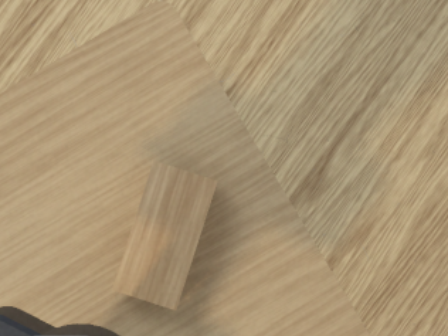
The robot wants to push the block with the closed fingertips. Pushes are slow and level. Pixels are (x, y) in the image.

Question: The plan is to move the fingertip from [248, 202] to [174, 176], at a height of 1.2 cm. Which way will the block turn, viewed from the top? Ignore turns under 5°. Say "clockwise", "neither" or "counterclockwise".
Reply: counterclockwise

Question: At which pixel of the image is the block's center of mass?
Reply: [165, 234]

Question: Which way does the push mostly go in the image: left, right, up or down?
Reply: left
